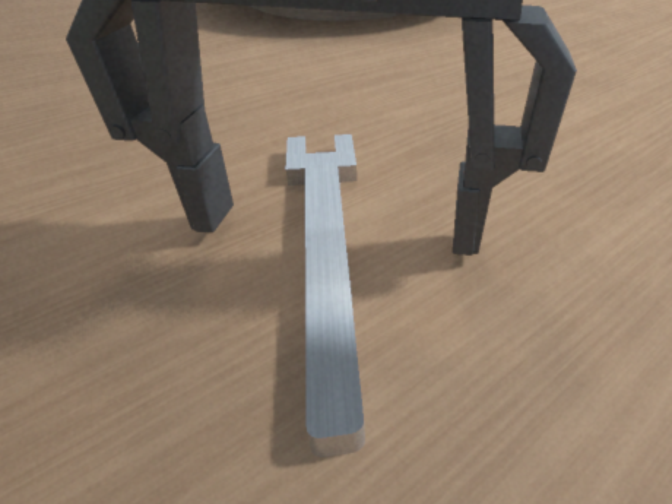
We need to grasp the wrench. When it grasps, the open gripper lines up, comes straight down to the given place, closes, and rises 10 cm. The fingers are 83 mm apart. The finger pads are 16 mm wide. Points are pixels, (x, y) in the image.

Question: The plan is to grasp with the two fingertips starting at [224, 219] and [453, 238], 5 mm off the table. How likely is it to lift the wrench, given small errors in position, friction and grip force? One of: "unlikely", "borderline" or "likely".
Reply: likely
